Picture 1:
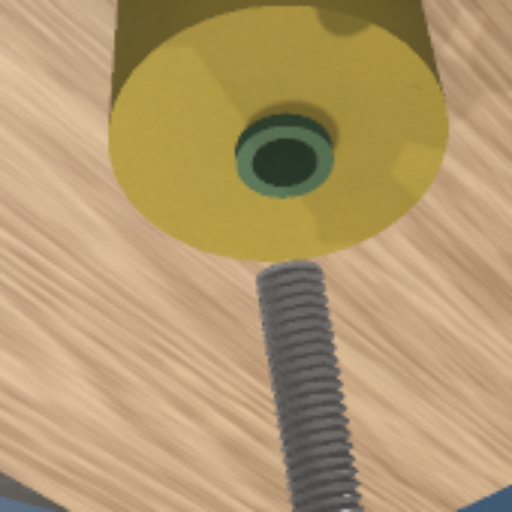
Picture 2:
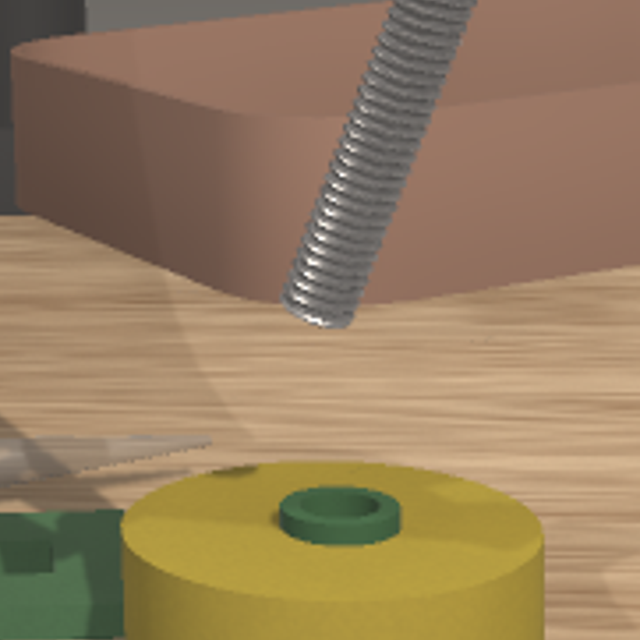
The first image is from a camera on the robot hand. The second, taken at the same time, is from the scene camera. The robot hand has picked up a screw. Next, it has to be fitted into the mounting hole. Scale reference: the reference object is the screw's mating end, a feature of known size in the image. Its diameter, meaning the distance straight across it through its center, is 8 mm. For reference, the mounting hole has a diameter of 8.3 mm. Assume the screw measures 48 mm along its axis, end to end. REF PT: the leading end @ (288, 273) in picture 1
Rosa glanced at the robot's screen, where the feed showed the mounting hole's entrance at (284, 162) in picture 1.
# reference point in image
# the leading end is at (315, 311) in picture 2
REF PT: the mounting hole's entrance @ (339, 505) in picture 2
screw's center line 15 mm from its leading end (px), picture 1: (309, 400)
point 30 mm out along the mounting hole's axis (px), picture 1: (301, 349)
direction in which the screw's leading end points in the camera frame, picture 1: [-0.15, -0.87, 0.46]
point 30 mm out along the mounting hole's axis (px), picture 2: (335, 223)
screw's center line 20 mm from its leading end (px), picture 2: (381, 137)
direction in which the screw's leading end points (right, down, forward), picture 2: [-0.24, 0.89, 0.39]
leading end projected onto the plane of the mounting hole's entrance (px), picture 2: (318, 502)
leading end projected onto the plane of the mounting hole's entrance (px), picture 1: (278, 150)
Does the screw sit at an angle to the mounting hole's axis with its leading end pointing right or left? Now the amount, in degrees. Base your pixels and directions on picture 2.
20° left
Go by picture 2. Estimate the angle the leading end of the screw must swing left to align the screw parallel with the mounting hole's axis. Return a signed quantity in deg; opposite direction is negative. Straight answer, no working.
-20
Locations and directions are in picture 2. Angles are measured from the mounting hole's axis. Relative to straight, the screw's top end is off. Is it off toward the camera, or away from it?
toward
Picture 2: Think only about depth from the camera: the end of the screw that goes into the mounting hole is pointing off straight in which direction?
Away from the camera
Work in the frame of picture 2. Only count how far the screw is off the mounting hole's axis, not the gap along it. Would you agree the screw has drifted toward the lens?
No
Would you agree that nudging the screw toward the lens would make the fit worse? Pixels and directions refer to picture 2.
No
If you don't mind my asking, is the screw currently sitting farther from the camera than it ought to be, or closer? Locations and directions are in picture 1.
closer
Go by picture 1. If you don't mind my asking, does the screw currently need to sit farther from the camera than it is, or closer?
farther
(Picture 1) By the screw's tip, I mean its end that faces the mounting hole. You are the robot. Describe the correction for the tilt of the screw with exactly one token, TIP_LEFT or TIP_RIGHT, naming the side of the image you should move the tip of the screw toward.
TIP_RIGHT
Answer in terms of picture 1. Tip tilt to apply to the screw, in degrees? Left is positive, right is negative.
-4°
